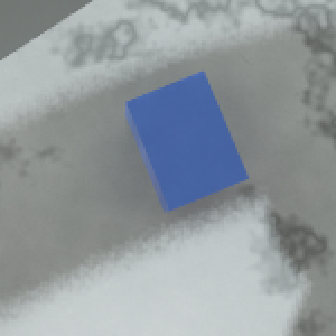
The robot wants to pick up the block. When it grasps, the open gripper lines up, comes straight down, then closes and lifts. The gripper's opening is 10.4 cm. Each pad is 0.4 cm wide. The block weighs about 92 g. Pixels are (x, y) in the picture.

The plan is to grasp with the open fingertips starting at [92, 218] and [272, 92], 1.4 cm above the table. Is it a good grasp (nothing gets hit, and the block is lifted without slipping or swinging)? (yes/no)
yes
